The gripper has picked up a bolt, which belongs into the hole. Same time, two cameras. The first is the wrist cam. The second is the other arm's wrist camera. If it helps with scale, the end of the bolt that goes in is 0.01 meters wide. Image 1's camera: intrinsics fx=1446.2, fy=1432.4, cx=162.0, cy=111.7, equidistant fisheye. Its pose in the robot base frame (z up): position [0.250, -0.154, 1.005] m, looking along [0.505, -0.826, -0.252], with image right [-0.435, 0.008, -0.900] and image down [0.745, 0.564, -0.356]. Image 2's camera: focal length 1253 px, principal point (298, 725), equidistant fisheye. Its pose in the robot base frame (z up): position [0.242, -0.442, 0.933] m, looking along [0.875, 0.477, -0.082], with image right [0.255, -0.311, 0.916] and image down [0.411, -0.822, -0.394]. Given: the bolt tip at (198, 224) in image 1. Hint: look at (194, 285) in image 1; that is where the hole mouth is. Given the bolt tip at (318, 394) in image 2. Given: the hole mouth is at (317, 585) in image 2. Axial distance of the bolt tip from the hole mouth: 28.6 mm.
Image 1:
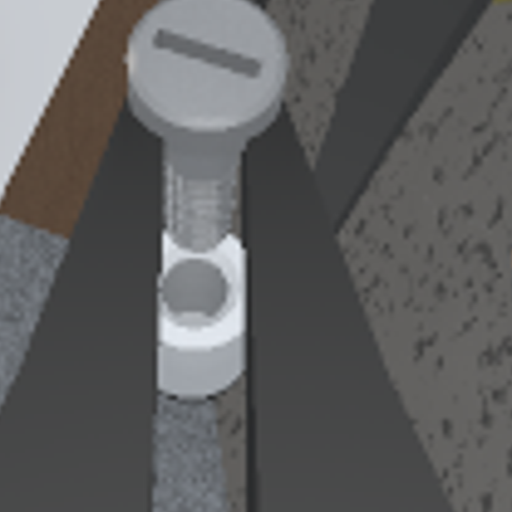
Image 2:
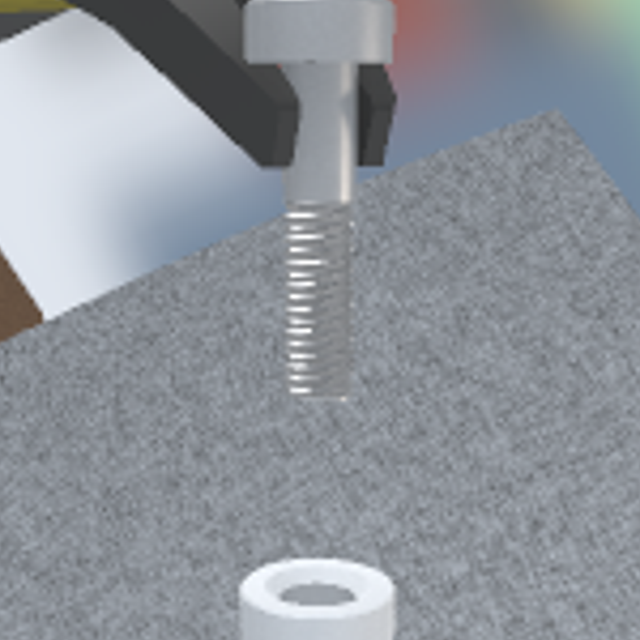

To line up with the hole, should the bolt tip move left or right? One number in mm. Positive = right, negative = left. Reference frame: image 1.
0.0
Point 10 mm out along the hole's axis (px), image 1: (195, 265)
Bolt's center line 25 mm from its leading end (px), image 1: (201, 156)
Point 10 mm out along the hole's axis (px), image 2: (317, 520)
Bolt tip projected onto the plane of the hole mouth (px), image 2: (317, 585)
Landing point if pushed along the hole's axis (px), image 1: (194, 285)
